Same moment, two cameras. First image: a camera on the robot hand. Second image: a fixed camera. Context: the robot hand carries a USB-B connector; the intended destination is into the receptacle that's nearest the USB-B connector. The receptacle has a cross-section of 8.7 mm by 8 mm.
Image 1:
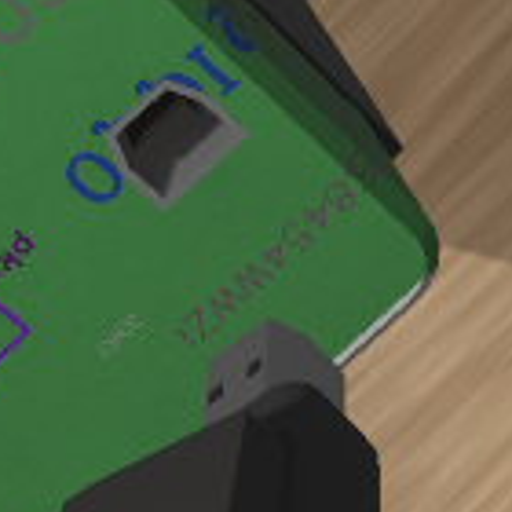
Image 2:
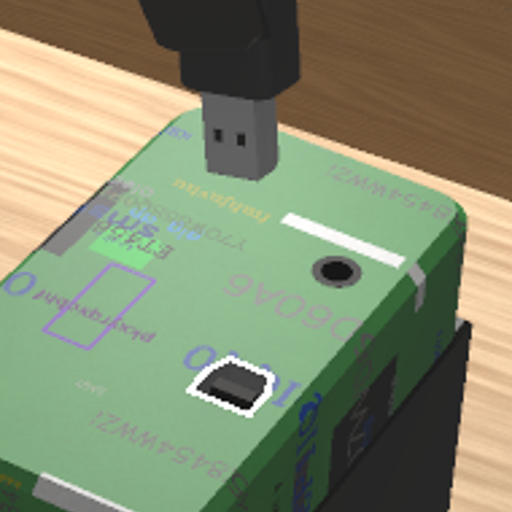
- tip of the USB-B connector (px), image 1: [271, 369]
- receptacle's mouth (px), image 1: [170, 139]
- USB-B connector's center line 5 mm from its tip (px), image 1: [268, 408]
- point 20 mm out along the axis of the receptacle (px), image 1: [219, 248]
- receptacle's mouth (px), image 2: [234, 385]
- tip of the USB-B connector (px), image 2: [246, 167]
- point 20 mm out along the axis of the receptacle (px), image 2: [241, 274]
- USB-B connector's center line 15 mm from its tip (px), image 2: [239, 61]
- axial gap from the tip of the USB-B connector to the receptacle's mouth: 38.2 mm
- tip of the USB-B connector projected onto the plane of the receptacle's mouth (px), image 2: [233, 384]
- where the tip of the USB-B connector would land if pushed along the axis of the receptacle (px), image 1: [169, 141]
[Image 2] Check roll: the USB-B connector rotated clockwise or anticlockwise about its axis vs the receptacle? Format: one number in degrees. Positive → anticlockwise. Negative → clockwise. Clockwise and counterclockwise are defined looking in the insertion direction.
-1
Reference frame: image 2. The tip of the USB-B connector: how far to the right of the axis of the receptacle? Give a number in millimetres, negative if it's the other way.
-0.2
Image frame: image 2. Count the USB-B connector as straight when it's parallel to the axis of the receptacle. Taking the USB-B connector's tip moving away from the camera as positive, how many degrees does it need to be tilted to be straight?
14°
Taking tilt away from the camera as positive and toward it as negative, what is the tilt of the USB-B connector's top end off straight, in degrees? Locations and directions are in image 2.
+14°
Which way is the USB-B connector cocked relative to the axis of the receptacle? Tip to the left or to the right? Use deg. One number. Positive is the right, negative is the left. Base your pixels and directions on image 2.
+7
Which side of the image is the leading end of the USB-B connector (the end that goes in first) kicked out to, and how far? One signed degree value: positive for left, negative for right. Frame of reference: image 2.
-7°
